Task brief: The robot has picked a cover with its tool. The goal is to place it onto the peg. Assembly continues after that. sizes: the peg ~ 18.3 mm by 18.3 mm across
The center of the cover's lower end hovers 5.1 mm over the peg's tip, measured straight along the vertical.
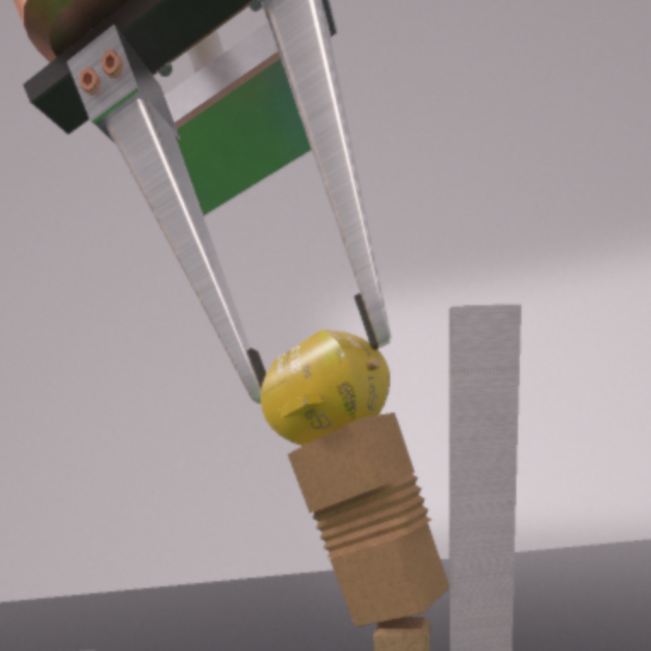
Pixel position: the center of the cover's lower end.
[402, 606]

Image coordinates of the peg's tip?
[402, 622]

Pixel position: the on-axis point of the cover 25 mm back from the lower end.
[378, 538]

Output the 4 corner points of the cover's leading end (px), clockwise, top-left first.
[352, 627], [386, 601], [451, 586], [423, 613]

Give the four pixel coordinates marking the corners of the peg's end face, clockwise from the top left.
[383, 616], [424, 616], [422, 628], [379, 628]

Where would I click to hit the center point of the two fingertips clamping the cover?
[321, 374]

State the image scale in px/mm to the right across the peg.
2.9

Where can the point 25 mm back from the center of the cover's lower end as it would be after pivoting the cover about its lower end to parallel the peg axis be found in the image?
[401, 534]

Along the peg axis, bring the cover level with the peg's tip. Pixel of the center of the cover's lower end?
[403, 621]

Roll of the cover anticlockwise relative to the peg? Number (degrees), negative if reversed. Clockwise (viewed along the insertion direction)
-20

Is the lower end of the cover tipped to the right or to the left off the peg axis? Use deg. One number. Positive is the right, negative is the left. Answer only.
17

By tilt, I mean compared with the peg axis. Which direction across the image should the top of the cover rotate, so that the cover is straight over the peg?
Right

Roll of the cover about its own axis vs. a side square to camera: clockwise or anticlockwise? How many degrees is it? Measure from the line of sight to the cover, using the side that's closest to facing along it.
clockwise, 29°

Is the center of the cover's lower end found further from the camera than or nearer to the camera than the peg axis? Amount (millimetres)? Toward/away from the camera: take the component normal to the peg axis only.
further, 2 mm

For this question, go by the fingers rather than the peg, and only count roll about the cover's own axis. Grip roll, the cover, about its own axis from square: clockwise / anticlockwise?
clockwise
